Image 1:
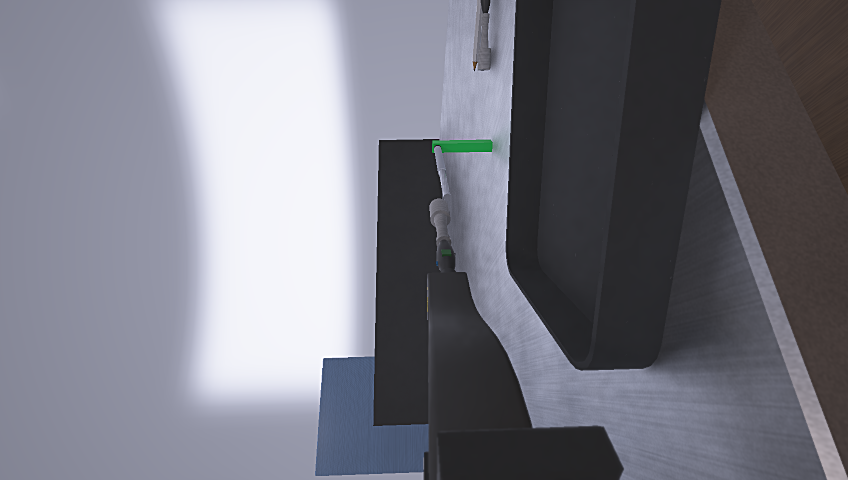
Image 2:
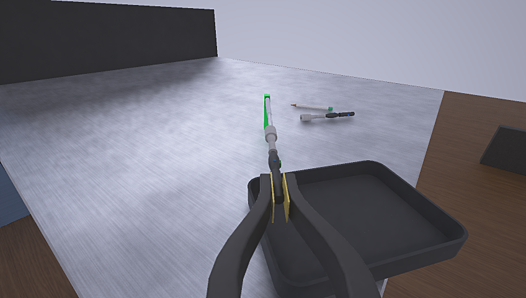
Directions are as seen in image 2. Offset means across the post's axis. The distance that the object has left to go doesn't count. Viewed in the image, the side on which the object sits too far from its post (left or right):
Left
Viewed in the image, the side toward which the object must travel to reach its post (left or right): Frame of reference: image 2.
Right
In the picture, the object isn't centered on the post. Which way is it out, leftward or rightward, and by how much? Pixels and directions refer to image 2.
Leftward, 1.3 mm
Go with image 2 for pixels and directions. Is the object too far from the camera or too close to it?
Too close to the camera, by 6.8 mm.
